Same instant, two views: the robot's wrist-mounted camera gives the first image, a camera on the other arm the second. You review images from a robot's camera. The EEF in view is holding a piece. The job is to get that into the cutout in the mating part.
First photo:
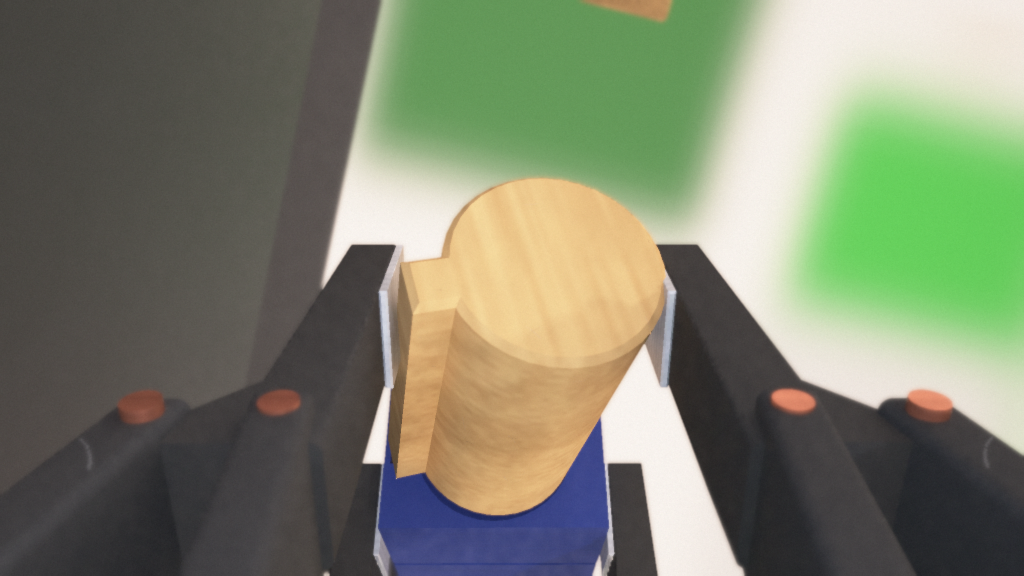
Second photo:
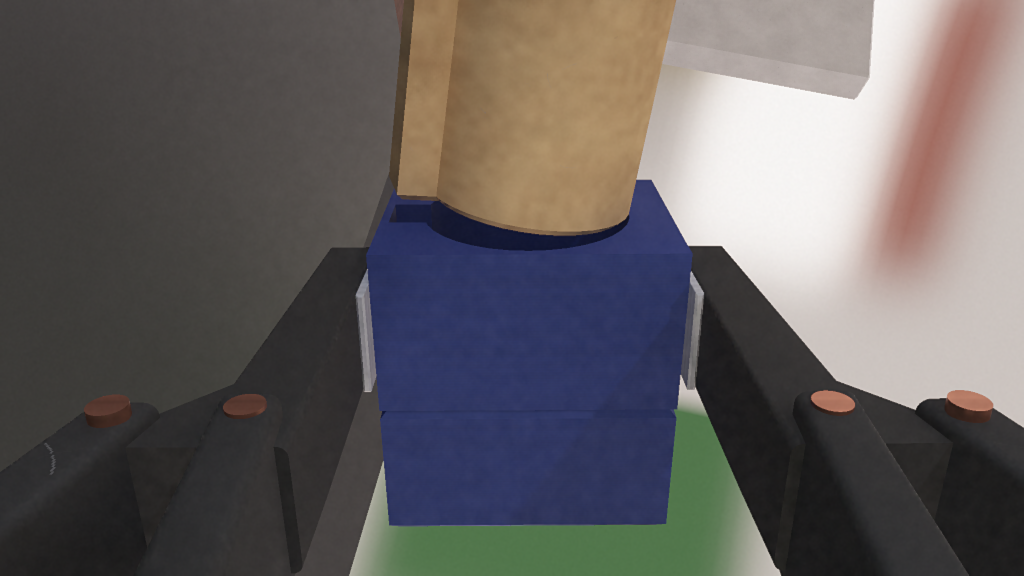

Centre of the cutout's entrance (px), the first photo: (494, 443)
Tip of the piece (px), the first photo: (494, 439)
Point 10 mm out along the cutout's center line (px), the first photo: (493, 426)
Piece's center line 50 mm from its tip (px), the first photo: (531, 333)
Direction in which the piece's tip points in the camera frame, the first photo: [-0.15, 0.54, 0.83]
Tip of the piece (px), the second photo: (526, 198)
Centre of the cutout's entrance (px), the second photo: (526, 212)
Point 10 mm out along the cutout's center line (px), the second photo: (526, 158)
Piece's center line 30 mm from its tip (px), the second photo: (555, 24)
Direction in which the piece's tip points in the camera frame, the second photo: [-0.15, 0.89, 0.42]
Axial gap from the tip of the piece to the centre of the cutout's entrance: 2.7 mm
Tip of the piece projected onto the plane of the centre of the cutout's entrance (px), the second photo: (526, 212)
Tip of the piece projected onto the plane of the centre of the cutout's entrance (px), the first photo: (494, 443)

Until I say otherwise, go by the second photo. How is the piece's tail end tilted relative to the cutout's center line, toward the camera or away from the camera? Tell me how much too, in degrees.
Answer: 0°

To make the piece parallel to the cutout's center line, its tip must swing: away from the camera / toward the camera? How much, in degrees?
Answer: 0°

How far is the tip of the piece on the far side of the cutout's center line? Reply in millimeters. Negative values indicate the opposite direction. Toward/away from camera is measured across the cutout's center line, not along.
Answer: 0.0

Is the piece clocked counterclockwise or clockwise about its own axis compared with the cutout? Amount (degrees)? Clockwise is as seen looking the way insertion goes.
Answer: Counterclockwise, 16°

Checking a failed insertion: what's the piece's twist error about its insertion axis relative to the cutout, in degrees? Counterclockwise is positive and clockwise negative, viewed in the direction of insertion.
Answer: 16°
